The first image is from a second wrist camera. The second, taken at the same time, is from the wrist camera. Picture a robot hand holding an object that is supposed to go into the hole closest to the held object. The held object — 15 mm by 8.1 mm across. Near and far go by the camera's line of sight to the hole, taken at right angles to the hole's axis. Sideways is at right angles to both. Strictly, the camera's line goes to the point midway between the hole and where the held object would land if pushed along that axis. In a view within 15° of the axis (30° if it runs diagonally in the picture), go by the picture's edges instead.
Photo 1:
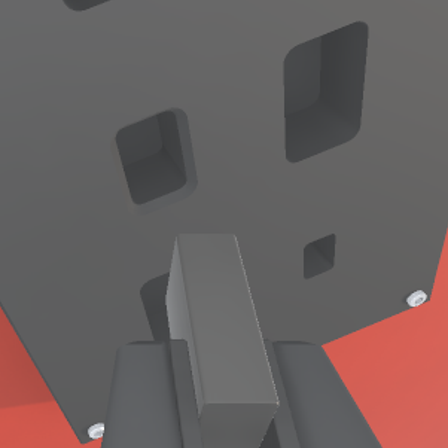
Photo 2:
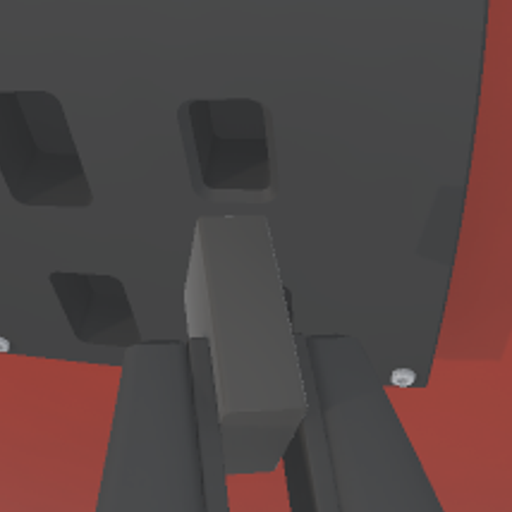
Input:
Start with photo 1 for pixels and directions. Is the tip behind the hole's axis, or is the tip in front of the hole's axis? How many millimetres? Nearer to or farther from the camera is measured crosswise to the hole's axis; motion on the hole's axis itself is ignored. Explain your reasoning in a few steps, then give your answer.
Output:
Photo 1: tip at (198, 269), hole at (156, 165)
Photo 2: tip at (223, 257), hole at (230, 153)
Let g be the gap along the axis, d the offset away from photo 1's camera, and s the offset to the right in photo 1
s ≈ -3.0 mm
In photo 1 it looks 15.8 mm out along the axis: 0.68 g + 0.73 d + 0.02 s = 15.8
In photo 2 it looks 12.4 mm out along the axis: 0.7 g - 0.63 d + 0.34 s = 12.4
Solving: g = 21.1 mm, d = 2.1 mm
=> Behind, 2.1 mm
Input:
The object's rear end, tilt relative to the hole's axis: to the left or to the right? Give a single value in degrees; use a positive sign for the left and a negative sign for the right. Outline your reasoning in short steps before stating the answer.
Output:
Tip at (198, 269)
20 mm back along its center line: (222, 396)
If it were straight, that would be at (269, 385)
The difference has a component of 45.1 px to the left
At about 8.38 px/mm, that's 45.1 / 8.38 = 5.4 mm
Its rear end leans asin(5.4 / 20) = 16° that way, so its tip points to the right
=> 16
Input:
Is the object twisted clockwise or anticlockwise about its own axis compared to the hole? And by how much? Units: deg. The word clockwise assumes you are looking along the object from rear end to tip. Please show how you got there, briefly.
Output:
Across its tip, its midline runs from (170, 269) to (226, 269)
Matched to the hole, that would run from (170, 273) to (226, 264)
So it's rolled about 15° clockwise
=> Clockwise, 15°
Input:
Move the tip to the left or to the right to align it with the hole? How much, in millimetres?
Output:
Right, 3.0 mm
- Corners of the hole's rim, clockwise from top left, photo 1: (116, 136), (177, 111), (191, 190), (136, 212)
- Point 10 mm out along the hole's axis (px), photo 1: (180, 202)
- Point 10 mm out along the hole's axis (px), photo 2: (220, 205)
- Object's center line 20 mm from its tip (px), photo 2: (246, 404)
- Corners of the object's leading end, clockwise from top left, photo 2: (197, 215), (267, 214), (245, 295), (183, 296)
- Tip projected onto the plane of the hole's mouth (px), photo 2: (244, 139)
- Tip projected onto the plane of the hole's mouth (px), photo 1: (145, 181)
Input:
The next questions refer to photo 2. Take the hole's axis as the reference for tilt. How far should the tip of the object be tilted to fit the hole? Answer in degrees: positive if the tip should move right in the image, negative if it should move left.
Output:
+16°
